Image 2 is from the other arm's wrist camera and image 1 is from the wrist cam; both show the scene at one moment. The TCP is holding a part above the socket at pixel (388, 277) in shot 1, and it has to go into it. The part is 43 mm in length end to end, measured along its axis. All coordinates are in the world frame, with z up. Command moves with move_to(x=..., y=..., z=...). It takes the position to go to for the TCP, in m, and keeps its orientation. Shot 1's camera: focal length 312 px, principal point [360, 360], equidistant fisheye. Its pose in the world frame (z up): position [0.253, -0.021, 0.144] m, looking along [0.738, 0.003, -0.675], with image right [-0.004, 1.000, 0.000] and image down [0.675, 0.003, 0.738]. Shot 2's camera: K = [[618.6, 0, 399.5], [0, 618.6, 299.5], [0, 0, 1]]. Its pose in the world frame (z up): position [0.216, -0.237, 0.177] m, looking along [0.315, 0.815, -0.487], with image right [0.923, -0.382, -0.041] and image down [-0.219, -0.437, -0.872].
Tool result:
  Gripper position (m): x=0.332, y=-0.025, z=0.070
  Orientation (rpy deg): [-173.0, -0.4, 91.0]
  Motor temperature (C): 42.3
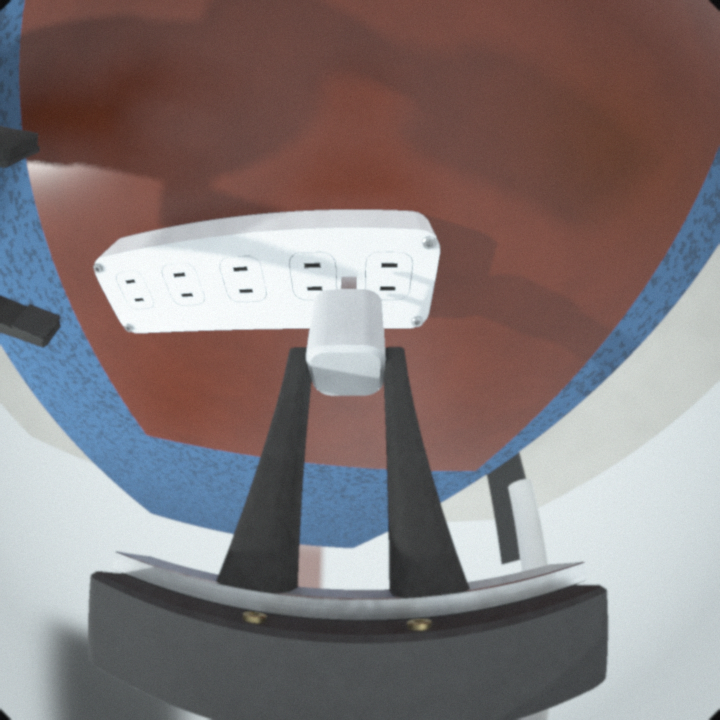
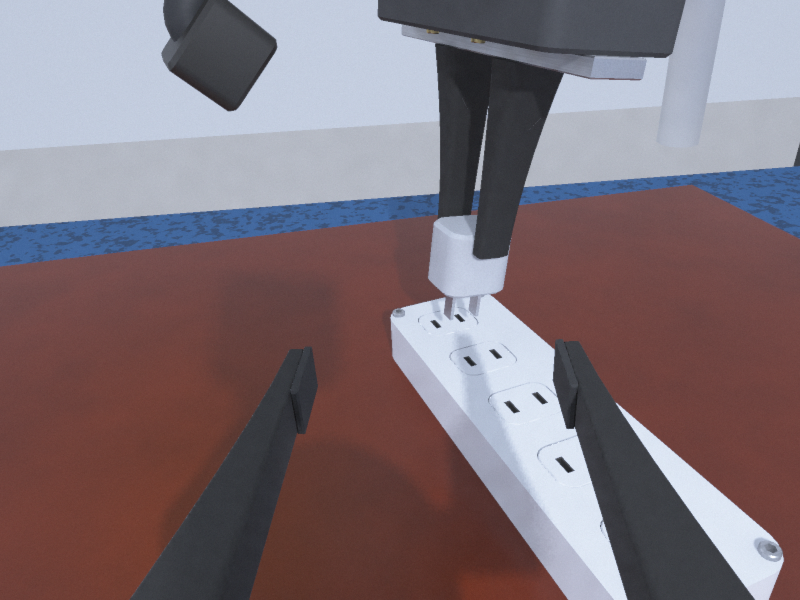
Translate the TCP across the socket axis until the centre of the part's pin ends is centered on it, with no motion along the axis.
move_to(x=0.334, y=-0.008, z=0.070)
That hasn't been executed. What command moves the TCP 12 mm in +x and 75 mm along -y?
move_to(x=0.344, y=-0.100, z=0.070)
